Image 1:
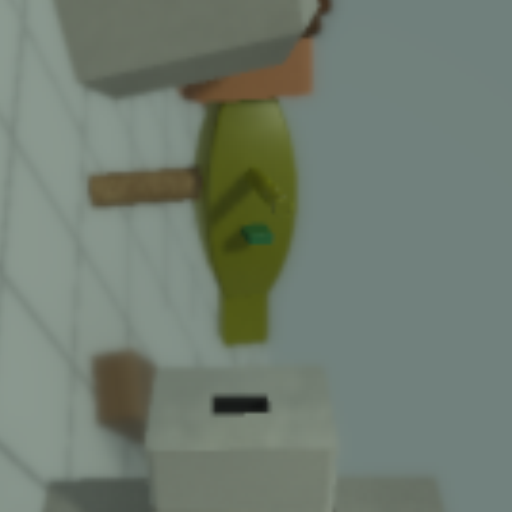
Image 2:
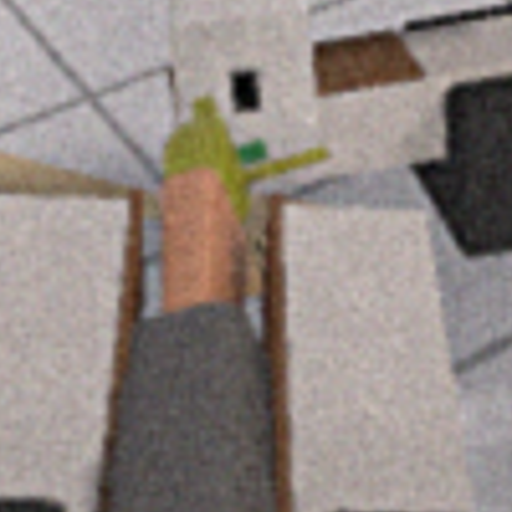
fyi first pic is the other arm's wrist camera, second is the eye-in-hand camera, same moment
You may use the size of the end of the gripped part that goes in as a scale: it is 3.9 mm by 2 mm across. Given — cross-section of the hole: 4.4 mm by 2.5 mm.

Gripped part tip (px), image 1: [243, 340]
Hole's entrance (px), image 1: [240, 404]
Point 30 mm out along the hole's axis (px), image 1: [236, 1]
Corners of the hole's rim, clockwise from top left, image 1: [214, 397], [266, 396], [266, 412], [214, 412]
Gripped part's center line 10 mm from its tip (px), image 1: [243, 223]
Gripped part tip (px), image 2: [209, 112]
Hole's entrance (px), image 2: [245, 91]
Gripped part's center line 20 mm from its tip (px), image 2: [205, 224]
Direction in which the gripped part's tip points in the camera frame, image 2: [0.04, -0.51, 0.86]
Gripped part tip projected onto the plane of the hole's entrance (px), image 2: [208, 92]
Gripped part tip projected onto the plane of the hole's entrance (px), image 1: [243, 383]

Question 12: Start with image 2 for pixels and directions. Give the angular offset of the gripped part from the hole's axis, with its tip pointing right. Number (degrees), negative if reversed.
2

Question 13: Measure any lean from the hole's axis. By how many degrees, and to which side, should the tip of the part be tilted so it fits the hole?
2° to the left

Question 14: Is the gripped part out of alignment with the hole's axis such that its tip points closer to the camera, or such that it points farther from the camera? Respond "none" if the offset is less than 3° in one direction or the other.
none

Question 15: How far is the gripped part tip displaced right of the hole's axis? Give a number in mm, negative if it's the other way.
-3.6

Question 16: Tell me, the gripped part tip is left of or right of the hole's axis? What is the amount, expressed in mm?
3.6 mm left

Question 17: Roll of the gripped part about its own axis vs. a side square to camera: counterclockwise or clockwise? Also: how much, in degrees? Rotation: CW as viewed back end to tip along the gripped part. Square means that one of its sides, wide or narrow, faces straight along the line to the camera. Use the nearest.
Unclear from this view: somewhere between 7° clockwise and 27° counterclockwise. A closer look or another angle would help.

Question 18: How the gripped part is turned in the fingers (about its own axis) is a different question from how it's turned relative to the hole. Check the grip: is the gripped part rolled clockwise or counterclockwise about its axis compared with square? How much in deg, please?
Can't tell exactly from this view: somewhere between 3° counterclockwise and 34° counterclockwise. A closer look or another angle would help.

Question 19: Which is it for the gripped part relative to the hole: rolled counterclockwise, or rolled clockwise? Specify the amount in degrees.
Unclear from this view: probably between 1° counterclockwise and 31° counterclockwise. I'd look again from closer, or from another side.

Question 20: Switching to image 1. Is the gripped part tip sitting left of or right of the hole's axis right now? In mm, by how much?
0.3 mm right
